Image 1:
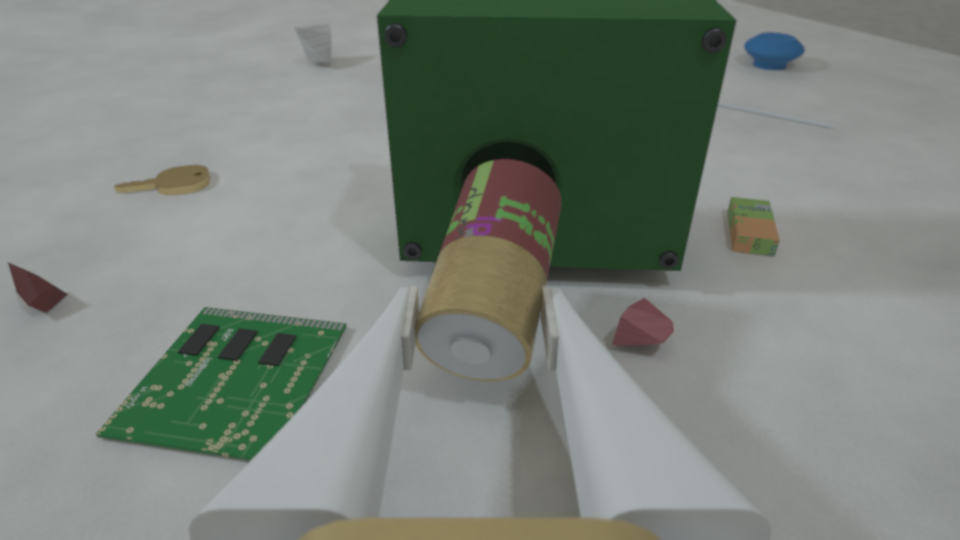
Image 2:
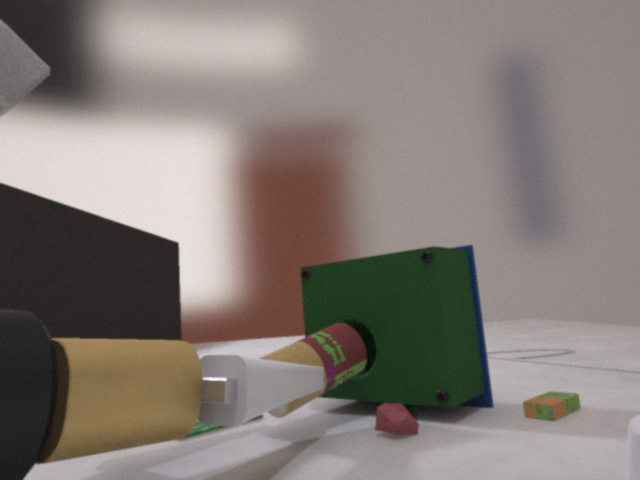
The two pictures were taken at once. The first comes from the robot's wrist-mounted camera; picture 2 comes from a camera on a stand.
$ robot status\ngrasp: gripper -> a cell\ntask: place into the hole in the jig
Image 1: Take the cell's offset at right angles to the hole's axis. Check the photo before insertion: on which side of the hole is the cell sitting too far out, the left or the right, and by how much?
The right, 2 mm
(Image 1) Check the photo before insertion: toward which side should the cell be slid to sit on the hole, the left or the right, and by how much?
The left, 2 mm
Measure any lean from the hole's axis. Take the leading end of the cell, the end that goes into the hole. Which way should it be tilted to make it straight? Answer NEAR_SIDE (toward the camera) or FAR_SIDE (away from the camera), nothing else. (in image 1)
FAR_SIDE
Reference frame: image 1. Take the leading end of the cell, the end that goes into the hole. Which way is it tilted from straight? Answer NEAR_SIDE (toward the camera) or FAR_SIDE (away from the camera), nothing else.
NEAR_SIDE
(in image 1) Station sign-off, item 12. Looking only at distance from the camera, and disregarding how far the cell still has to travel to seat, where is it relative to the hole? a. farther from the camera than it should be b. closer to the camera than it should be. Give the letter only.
b
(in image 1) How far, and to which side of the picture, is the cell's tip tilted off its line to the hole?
8° to the right
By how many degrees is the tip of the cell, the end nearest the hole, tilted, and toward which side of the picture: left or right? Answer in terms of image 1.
8° to the right
